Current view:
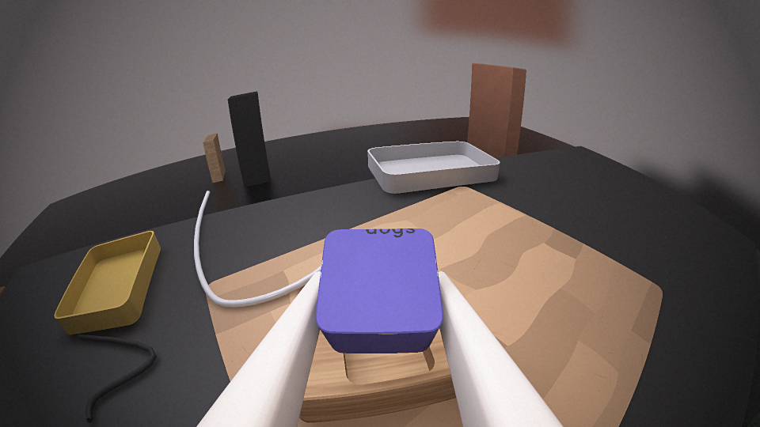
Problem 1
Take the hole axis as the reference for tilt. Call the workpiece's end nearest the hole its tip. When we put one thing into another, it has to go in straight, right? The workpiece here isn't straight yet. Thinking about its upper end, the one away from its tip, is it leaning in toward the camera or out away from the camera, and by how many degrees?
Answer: In toward the camera, 19 degrees.

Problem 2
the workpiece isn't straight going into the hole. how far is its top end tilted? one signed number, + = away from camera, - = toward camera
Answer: -19°

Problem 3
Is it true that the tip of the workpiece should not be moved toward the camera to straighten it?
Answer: No

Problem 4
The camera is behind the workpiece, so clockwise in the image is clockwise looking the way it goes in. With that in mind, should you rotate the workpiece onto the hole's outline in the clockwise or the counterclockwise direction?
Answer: Rotate it in the counterclockwise direction.

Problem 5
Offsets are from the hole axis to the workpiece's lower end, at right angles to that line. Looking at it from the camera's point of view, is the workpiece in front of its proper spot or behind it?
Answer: front

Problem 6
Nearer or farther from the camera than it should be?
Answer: nearer

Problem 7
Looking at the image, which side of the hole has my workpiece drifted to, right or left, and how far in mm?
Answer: Left, 1.9 mm

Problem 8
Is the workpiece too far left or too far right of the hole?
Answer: left

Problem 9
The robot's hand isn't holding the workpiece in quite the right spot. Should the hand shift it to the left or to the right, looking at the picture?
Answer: It should shift it to the right.
